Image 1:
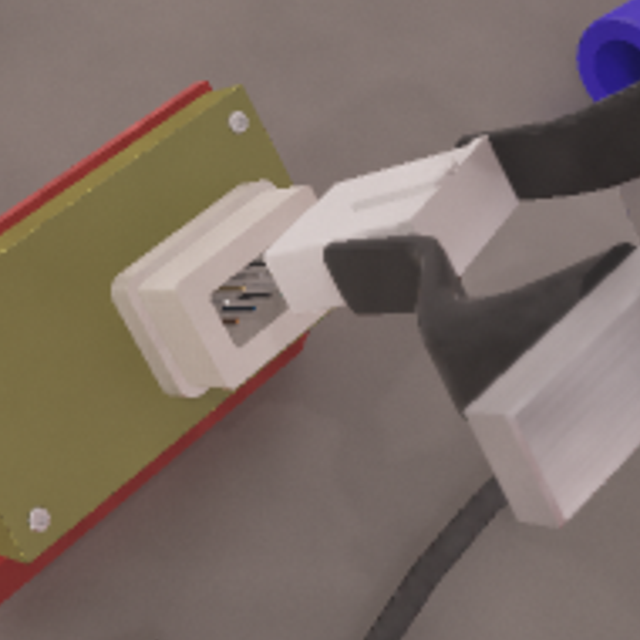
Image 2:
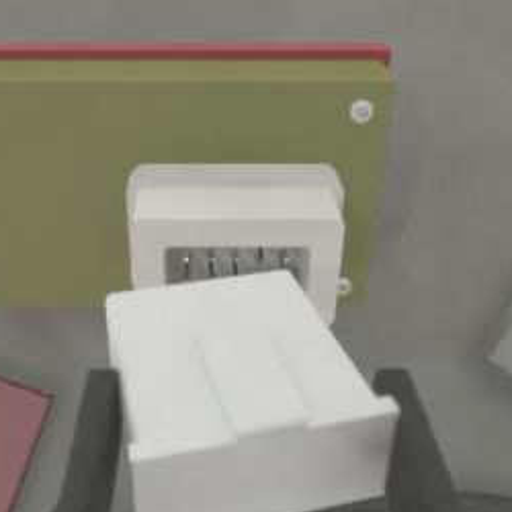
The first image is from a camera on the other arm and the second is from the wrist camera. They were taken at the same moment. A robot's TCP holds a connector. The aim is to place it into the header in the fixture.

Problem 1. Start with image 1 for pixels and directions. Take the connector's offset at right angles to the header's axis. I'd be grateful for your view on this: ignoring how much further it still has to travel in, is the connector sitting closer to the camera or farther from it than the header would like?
closer
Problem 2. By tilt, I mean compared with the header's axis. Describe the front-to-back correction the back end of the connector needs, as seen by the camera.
Leaning toward the camera
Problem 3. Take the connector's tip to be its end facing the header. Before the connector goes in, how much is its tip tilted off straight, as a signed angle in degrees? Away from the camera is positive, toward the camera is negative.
-12°
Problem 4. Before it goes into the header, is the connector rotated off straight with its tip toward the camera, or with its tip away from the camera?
It's rotated with its tip toward the camera.
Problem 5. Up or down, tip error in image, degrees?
Down 8°
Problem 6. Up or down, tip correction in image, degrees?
Up 8°
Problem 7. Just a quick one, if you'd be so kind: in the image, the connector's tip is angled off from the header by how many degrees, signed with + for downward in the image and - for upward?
+8°
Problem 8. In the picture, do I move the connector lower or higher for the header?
Move it lower in the picture.
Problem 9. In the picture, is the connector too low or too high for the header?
It's too high in the picture.
